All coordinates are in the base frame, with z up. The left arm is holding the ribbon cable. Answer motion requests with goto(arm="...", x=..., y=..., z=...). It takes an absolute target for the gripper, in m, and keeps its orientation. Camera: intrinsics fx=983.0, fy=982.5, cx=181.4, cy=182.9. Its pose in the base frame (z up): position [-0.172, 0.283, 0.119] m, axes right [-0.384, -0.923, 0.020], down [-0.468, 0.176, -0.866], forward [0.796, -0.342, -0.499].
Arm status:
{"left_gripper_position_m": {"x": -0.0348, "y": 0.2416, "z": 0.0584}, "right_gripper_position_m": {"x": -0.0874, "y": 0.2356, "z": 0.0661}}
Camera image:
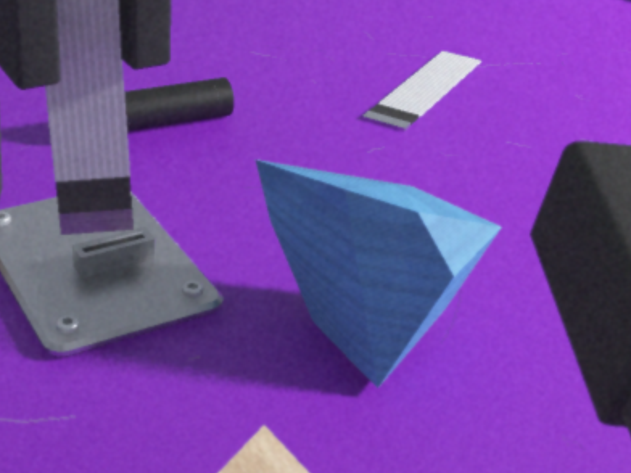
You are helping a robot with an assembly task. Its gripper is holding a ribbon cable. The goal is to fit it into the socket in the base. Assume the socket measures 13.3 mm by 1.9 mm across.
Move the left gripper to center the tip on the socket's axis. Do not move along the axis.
goto(arm="left", x=-0.0100, y=0.2303, z=0.0584)
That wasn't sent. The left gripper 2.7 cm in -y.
goto(arm="left", x=-0.0348, y=0.2146, z=0.0584)
